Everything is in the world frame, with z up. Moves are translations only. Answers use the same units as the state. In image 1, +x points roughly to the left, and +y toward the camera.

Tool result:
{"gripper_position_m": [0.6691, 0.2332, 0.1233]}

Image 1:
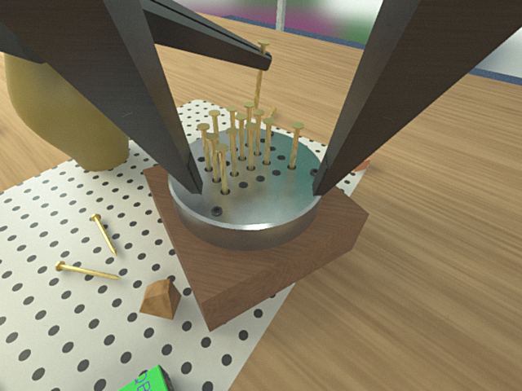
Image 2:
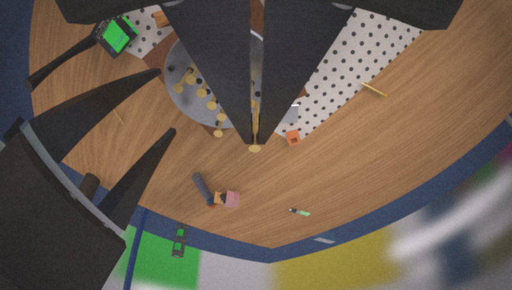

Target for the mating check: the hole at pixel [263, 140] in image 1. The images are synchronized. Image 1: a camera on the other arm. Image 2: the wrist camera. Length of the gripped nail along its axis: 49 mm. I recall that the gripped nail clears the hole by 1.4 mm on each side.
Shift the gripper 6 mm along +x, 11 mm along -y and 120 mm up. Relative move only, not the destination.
[0.0060, -0.0110, 0.1200]
